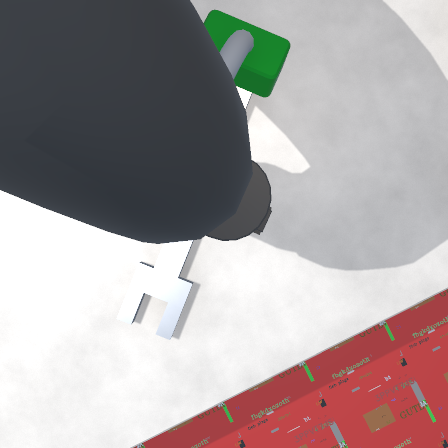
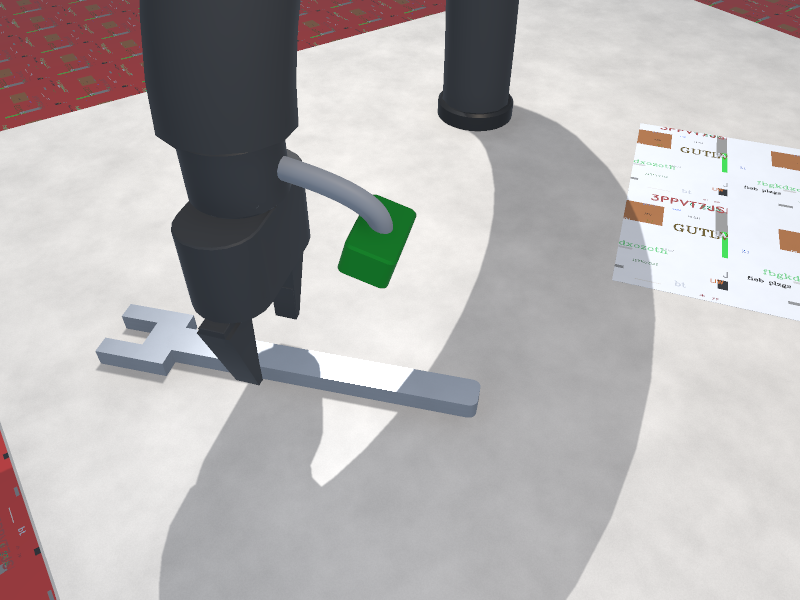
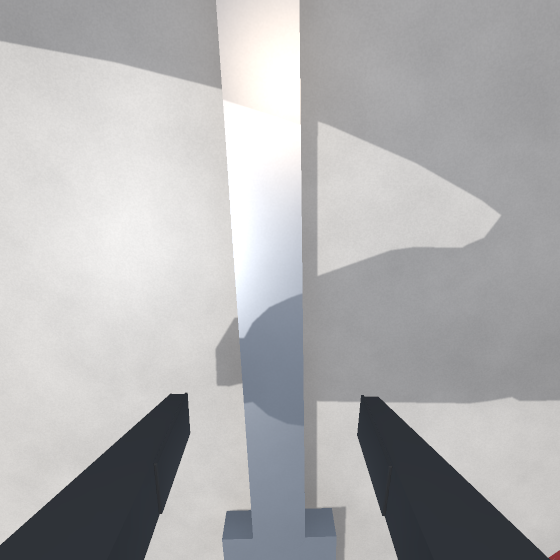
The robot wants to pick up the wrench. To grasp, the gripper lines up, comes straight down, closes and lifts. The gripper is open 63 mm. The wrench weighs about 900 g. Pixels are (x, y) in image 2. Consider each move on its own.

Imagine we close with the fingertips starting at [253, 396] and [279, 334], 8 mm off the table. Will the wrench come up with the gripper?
Yes

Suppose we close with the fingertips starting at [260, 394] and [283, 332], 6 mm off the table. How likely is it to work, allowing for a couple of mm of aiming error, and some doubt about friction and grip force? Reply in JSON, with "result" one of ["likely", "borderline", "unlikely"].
{"result": "likely"}

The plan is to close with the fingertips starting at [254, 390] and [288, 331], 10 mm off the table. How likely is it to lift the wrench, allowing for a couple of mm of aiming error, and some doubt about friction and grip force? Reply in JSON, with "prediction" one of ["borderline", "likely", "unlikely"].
{"prediction": "likely"}
